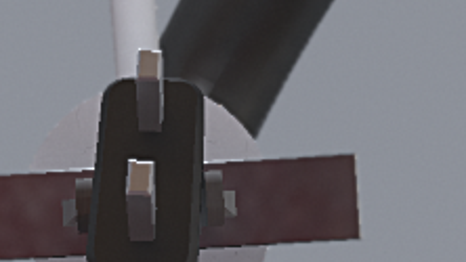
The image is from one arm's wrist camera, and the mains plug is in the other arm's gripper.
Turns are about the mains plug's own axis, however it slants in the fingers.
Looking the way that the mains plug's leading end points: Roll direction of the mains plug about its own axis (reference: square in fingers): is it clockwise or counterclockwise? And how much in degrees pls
Counterclockwise, 7°
